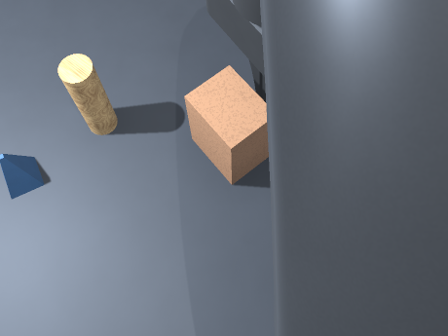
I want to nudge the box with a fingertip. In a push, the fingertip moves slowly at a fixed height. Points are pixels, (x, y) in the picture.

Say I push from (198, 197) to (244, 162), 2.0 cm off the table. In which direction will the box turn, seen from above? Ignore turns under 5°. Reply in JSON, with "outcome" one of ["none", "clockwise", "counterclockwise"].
{"outcome": "counterclockwise"}
